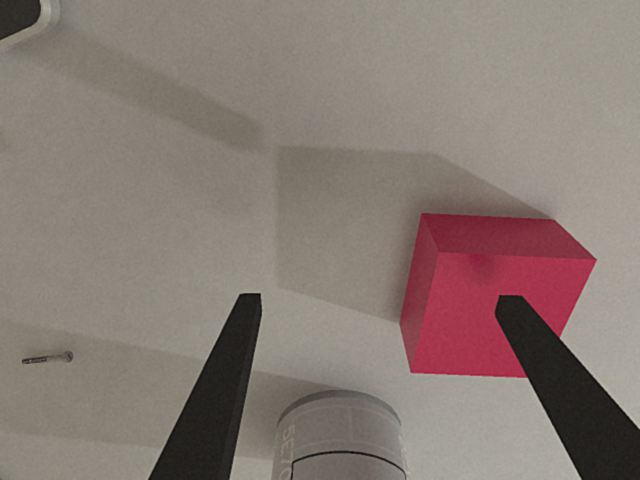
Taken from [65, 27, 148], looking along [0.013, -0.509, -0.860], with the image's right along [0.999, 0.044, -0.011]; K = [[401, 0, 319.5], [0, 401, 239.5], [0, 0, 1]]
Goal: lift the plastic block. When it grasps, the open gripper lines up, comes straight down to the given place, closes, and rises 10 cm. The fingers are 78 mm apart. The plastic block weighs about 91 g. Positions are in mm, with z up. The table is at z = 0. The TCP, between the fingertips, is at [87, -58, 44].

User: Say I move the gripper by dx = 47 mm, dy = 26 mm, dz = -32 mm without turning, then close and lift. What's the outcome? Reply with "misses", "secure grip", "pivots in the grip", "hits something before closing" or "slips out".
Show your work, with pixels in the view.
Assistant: Open fingertips: [397, 197] and [609, 197]
Their height above the table: 12 mm
Way in: clear.
Between the pads: nothing. They close 8 mm to the side of it.
Answer: misses
